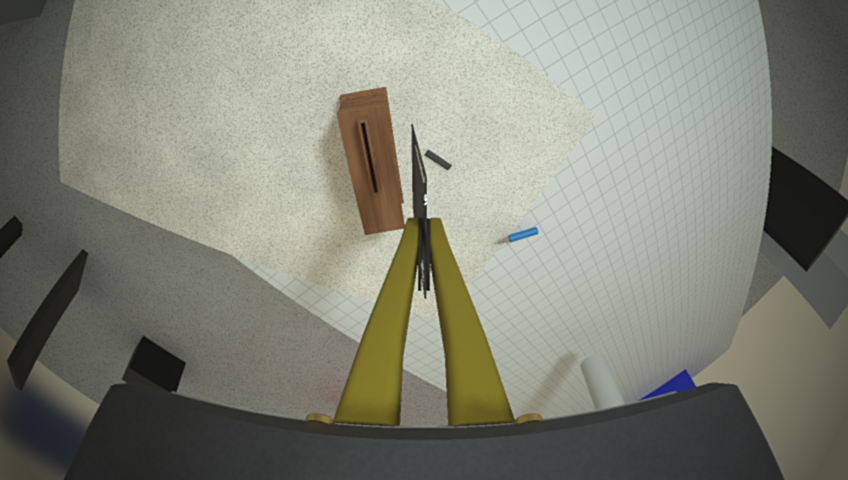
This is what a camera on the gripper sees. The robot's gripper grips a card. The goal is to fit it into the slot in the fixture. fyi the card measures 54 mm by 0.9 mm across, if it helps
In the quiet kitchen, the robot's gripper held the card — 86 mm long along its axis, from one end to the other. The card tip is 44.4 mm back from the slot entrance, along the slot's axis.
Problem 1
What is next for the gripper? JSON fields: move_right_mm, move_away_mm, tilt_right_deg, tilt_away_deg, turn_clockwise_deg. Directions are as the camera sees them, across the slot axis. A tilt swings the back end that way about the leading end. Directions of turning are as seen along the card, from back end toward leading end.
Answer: {"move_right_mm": -27.5, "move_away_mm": 8.8, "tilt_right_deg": 3, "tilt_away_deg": 4, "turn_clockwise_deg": -6}

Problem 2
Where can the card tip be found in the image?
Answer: (412, 167)

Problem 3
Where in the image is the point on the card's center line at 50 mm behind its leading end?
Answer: (418, 203)

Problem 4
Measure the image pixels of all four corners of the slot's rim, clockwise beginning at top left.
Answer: (360, 123), (364, 122), (378, 192), (374, 192)

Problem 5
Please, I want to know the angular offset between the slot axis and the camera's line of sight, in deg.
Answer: 22 degrees

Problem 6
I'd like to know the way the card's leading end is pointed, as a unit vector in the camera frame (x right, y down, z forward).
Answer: [-0.09, -0.53, 0.84]

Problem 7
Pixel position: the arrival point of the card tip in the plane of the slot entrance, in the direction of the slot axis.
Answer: (406, 143)

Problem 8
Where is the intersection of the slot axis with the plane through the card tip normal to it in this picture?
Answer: (369, 186)
